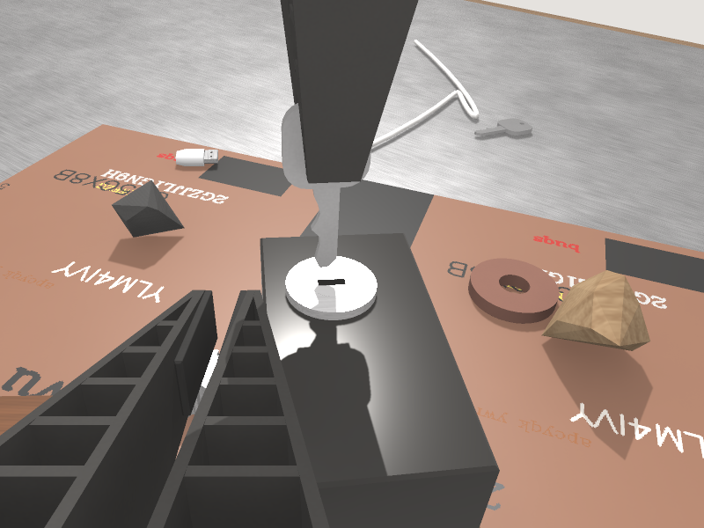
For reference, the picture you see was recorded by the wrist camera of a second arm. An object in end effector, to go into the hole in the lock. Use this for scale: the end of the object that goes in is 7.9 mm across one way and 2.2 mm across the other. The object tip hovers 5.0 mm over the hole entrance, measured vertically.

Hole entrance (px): (331, 282)
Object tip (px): (323, 265)
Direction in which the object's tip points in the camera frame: [-0.05, 0.80, 0.59]
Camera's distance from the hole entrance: 18.3 cm
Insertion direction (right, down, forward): [-0.06, 0.80, 0.60]
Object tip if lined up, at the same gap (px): (332, 269)
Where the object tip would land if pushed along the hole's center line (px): (322, 277)
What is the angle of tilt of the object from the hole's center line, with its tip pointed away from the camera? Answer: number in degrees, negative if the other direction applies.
-0.5
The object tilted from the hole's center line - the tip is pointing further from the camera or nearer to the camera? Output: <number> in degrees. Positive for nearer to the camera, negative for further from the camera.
0.5
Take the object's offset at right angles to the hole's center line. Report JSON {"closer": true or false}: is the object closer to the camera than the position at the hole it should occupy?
{"closer": false}
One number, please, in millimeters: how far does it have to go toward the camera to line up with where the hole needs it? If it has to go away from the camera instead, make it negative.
+2.1 mm
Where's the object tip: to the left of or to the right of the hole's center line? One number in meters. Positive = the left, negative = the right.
0.0028
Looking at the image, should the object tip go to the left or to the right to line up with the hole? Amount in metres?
Right, 0.0028 m
